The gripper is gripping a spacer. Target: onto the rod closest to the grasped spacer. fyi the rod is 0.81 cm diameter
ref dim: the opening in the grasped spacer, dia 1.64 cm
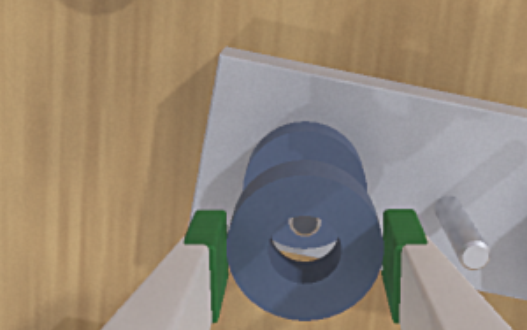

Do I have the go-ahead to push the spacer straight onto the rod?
Yes. It's lined up and straight, so push it straight on.
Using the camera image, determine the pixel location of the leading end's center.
[304, 229]
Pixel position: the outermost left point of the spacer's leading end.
[231, 229]
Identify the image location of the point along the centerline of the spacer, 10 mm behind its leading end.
[304, 246]
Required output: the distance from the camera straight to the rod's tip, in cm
17.9 cm
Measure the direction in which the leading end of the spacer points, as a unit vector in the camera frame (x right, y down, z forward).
[0.03, -0.27, 0.96]
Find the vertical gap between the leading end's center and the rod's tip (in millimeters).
7.4
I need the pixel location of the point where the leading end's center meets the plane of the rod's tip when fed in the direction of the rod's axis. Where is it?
[304, 218]
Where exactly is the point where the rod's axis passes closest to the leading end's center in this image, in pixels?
[305, 233]
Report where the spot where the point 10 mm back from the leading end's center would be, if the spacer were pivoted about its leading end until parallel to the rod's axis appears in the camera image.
[304, 246]
